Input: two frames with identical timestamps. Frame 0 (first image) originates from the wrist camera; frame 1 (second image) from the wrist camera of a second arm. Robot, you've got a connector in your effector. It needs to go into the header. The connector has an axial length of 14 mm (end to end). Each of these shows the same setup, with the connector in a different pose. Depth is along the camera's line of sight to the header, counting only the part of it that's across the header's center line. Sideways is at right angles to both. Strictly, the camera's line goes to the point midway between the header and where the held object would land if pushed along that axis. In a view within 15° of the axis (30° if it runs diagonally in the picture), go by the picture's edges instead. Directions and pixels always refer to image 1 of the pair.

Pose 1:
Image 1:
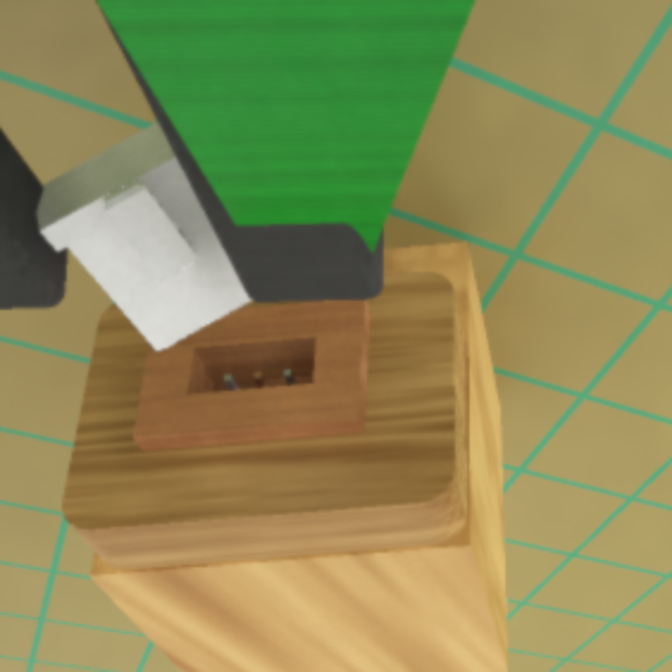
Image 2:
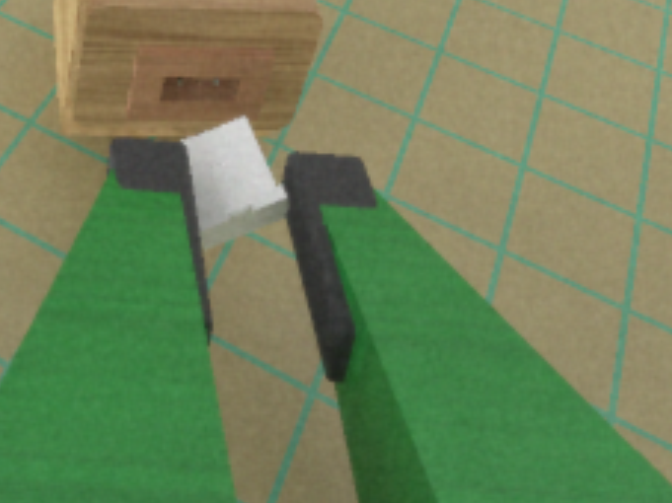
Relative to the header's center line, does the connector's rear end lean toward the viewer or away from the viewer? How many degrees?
Away, 9°
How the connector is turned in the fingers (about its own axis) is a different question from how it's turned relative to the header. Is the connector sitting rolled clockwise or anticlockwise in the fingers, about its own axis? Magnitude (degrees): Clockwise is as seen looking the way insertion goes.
Anticlockwise, 21°
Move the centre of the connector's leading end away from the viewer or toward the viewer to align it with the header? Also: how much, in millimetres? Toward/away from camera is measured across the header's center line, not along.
Away, 2 mm
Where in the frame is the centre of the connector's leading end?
(214, 301)

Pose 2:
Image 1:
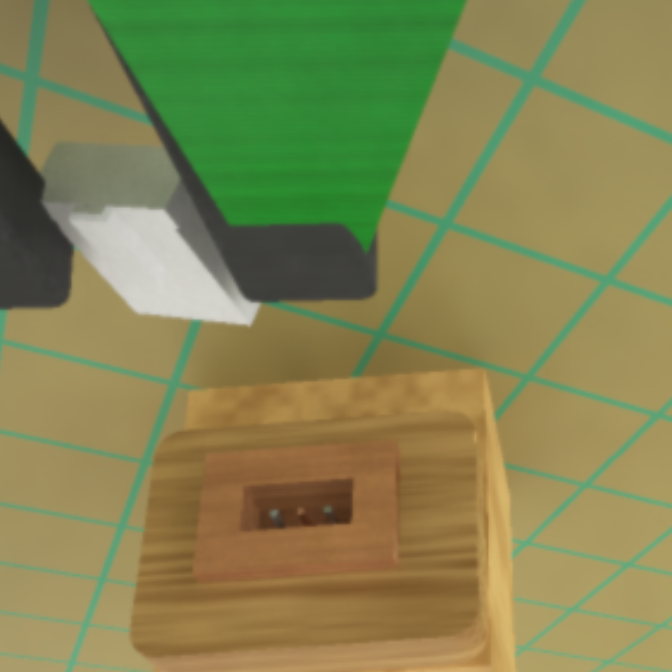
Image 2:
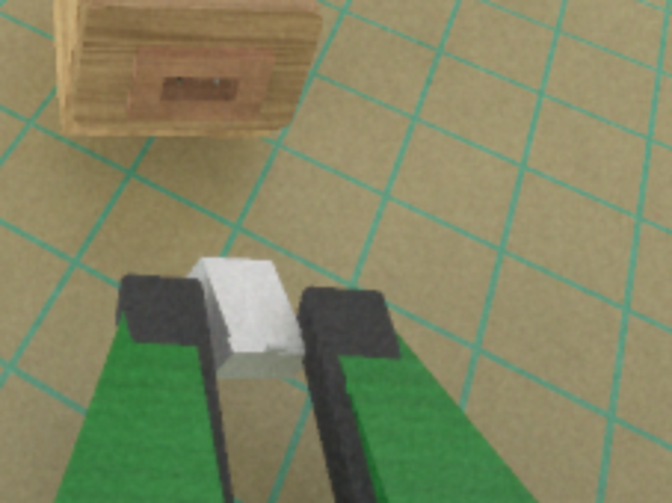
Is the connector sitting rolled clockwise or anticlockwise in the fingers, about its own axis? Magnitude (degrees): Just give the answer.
Clockwise, 20°
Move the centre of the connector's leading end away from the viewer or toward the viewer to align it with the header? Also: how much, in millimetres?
Toward, 4 mm
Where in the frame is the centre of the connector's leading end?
(206, 295)

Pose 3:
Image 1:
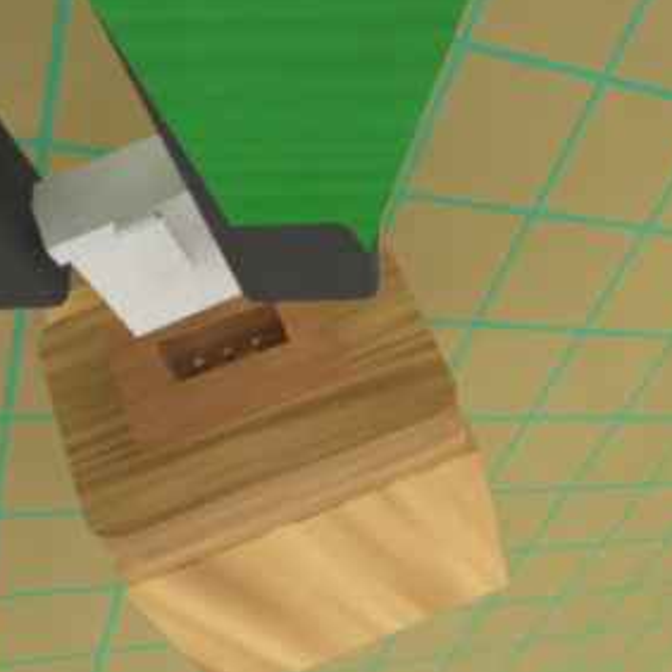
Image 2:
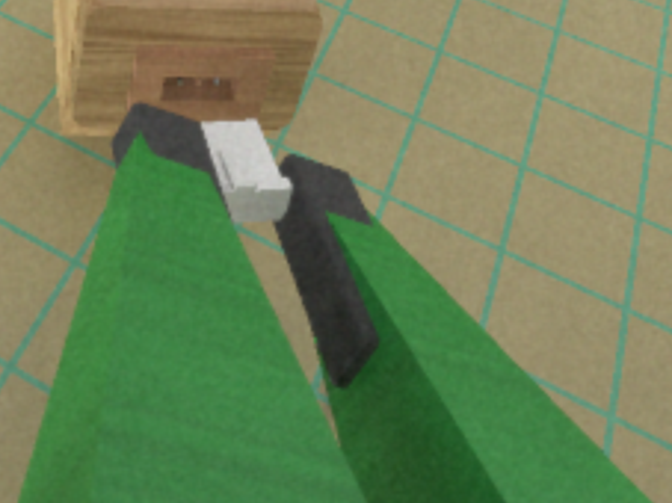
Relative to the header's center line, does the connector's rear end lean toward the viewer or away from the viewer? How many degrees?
Toward, 9°
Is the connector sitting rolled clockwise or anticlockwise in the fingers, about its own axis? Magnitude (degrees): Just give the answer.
Anticlockwise, 21°
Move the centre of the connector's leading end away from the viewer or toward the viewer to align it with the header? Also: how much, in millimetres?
Away, 4 mm
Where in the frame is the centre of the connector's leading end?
(193, 286)

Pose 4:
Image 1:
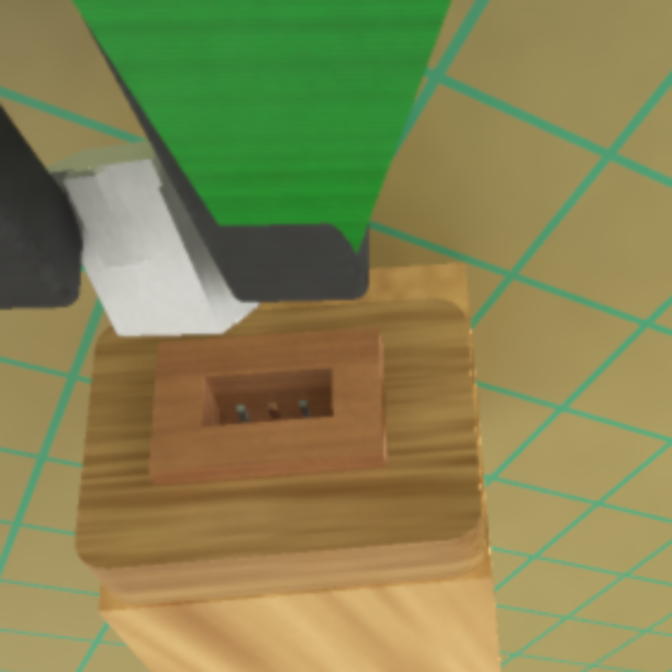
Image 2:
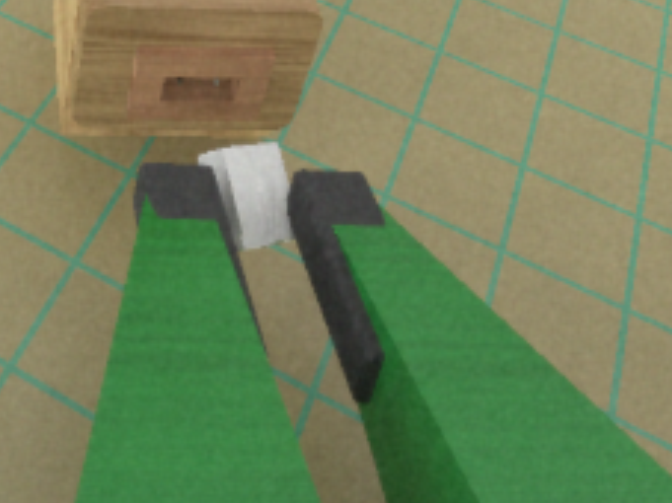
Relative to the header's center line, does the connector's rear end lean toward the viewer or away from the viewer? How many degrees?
Away, 31°
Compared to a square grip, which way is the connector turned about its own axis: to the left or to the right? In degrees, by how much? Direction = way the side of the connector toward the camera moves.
Left, 28°
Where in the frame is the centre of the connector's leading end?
(190, 321)
